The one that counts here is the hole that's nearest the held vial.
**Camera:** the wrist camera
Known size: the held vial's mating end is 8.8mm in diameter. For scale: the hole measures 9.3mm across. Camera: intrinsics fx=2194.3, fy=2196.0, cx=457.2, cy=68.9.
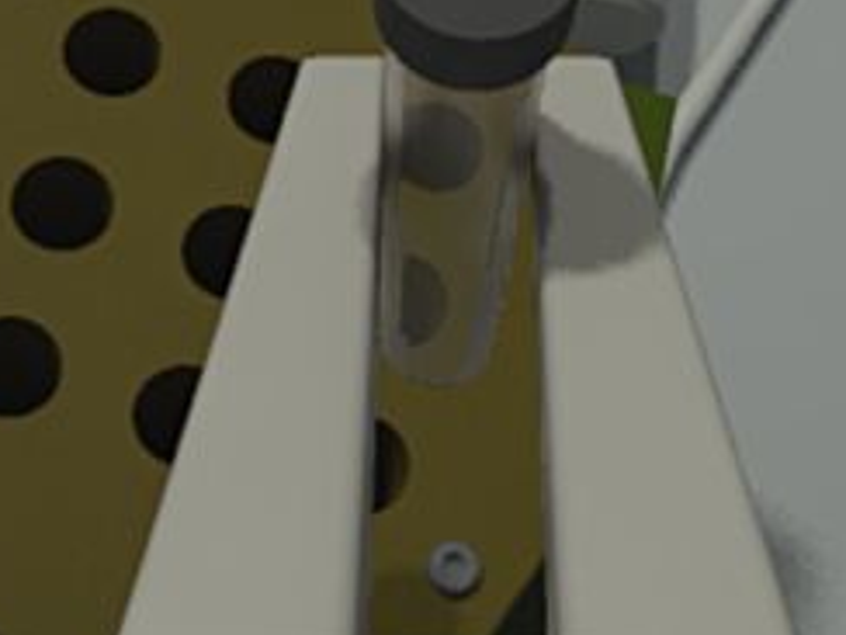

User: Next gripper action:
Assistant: Swing the held vial's back end 10° right, pivoting on its lower end. Move the held vial 1.0 mm down in the image. Then push it straight in.
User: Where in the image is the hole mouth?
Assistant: (358, 463)
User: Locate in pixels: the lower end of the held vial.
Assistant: (436, 333)
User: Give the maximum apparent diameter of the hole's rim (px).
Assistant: 105 px
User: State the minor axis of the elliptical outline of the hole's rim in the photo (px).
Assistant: 101 px
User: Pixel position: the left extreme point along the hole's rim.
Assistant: (307, 460)
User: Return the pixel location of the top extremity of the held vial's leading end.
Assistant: (436, 283)
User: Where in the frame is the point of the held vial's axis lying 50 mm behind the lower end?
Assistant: (468, 50)
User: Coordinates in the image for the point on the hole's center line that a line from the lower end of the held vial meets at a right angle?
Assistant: (436, 347)
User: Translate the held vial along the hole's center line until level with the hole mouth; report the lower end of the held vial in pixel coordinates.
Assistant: (359, 452)
